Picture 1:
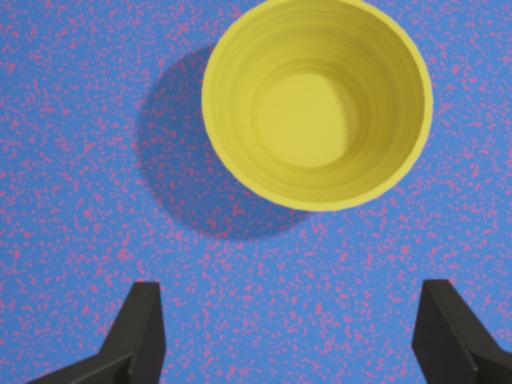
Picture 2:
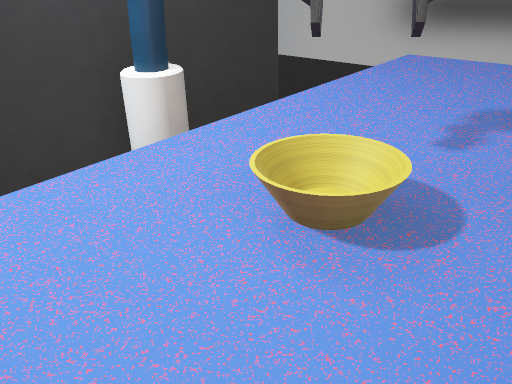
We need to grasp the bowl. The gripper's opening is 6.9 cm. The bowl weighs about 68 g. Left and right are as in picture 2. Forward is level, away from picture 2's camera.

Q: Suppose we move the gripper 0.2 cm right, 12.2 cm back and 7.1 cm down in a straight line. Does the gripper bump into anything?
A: No.
